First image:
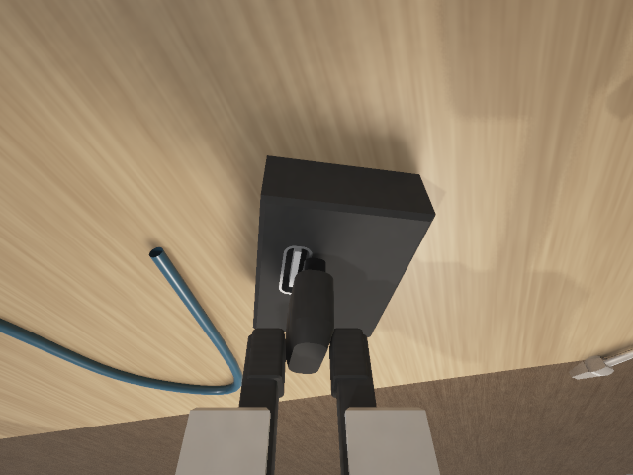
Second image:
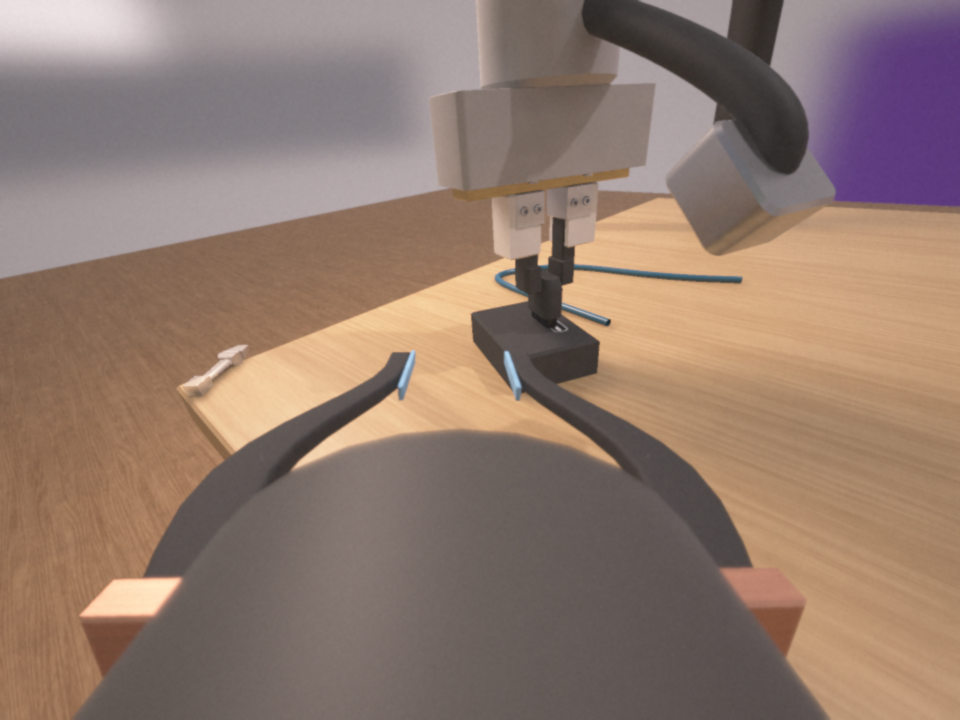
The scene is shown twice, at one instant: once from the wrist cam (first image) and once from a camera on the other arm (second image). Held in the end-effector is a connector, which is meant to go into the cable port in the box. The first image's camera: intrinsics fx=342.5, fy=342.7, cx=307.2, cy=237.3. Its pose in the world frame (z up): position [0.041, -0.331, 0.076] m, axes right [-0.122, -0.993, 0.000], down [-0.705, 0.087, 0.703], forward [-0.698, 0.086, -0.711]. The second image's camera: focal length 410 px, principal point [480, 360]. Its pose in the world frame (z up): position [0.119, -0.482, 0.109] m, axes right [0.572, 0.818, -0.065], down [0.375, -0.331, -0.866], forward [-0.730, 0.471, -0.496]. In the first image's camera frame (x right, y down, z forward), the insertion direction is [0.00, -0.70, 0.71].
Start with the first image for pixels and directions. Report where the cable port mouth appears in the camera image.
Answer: [294, 272]
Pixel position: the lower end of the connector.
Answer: [310, 279]
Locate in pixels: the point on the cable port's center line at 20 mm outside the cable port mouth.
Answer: [292, 321]
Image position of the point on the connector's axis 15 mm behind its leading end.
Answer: [308, 316]
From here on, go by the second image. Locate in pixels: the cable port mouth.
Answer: [552, 323]
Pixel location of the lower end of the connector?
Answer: [543, 321]
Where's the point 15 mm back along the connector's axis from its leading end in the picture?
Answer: [544, 298]
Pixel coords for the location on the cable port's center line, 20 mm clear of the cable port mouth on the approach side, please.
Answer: [553, 293]
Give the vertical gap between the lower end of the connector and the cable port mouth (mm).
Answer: 2.4
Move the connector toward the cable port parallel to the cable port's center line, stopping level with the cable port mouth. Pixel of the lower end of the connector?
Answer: [543, 324]
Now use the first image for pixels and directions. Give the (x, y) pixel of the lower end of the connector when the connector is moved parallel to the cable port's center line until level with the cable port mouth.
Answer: [310, 274]
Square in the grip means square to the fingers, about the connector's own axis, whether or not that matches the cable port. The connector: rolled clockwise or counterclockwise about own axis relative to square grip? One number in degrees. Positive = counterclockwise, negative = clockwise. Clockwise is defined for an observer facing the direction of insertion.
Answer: -9.2
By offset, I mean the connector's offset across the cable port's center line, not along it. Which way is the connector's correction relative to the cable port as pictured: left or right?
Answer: Left
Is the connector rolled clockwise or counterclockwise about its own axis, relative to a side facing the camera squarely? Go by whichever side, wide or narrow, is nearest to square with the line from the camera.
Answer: Clockwise
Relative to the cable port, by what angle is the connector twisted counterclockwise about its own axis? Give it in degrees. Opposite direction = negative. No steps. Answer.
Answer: -1.0
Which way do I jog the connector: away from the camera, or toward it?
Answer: toward
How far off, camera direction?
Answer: 1.2 mm too far from the camera.
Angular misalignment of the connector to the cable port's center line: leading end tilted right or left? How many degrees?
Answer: 2.4° right
